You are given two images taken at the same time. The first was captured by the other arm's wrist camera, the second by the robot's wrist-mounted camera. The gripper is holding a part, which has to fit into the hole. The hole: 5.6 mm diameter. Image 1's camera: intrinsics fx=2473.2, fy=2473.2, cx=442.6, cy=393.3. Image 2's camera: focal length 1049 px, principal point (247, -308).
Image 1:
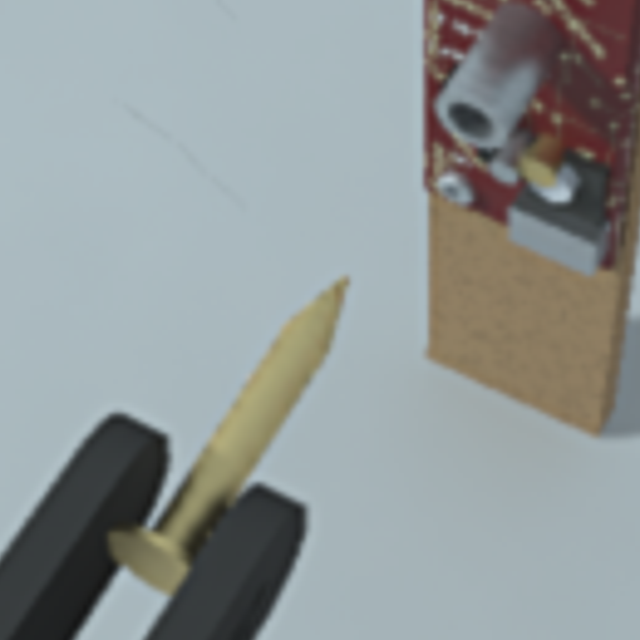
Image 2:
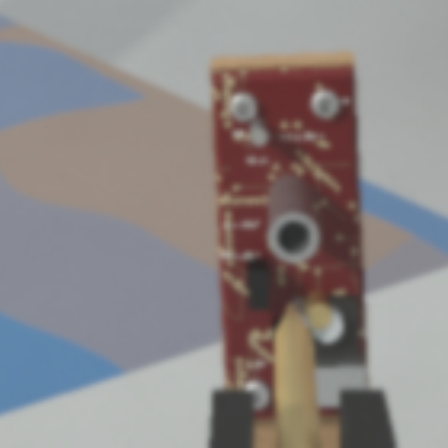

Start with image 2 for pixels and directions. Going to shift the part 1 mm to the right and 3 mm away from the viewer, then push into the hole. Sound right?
Yes. It's already straight, so go ahead.
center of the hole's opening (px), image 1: (471, 121)
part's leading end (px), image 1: (346, 278)
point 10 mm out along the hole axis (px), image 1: (425, 193)
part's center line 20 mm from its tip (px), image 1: (242, 438)
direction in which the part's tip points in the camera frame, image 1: [0.47, -0.77, 0.43]
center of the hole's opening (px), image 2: (293, 237)
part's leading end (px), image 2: (291, 306)
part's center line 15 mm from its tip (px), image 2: (295, 377)
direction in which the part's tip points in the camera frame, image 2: [0.01, -0.02, 1.00]
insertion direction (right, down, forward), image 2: [0.01, -0.02, 1.00]
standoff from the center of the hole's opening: 24 mm
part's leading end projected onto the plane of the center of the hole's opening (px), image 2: (286, 217)
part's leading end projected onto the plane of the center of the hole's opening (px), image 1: (462, 98)
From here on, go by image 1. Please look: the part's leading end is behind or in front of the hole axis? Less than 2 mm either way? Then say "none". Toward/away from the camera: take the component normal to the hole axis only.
in front
